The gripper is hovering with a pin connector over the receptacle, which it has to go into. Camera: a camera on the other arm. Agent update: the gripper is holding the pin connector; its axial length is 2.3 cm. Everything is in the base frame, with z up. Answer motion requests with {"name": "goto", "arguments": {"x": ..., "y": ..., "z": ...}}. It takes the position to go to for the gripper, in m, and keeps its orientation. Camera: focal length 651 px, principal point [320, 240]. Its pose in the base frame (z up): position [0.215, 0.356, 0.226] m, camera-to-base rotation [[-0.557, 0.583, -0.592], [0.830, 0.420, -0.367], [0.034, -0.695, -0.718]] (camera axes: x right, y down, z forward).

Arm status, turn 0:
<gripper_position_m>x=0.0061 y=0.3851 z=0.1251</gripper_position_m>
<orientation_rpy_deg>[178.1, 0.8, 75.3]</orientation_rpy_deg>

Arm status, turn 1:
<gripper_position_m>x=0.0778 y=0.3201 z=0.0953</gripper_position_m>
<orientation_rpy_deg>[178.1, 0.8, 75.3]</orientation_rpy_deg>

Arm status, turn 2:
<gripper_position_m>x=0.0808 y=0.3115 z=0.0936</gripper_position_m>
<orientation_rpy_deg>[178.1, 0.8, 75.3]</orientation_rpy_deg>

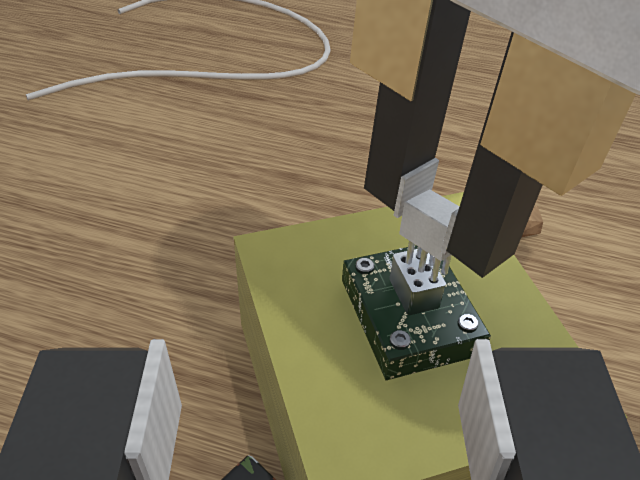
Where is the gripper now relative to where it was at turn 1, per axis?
x=0.0030 y=-0.0086 z=-0.0017
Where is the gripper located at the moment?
x=0.0808 y=0.3115 z=0.0936
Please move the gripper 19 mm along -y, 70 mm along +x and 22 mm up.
{"name": "goto", "arguments": {"x": 0.1508, "y": 0.2925, "z": 0.1156}}
